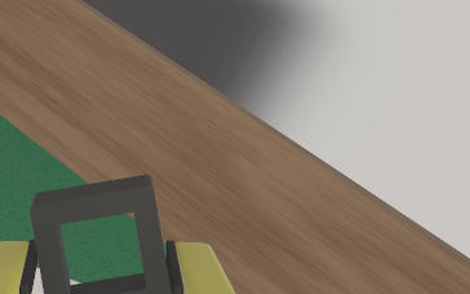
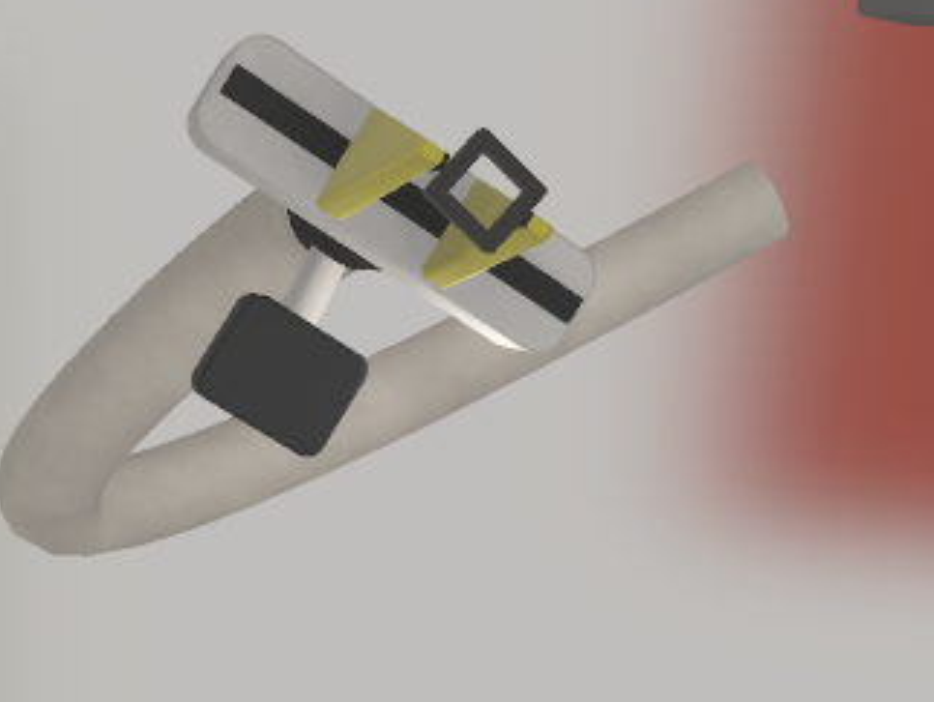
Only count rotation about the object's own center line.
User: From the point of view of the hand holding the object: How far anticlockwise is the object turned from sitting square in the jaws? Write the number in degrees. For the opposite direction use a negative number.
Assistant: 10
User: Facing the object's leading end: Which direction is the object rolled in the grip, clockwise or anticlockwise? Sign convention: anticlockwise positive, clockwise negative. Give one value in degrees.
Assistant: -10
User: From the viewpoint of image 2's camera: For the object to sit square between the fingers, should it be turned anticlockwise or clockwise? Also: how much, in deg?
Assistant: 10° anticlockwise
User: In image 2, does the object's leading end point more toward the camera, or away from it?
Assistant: toward
